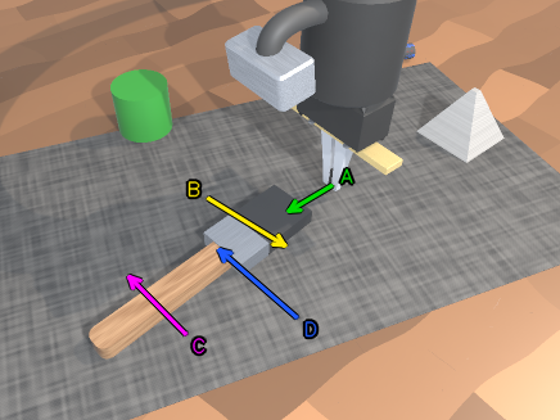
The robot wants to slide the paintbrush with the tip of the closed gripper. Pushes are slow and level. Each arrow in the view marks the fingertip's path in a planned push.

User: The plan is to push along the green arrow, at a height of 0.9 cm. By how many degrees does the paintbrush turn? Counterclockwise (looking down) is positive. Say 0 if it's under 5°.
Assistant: 0
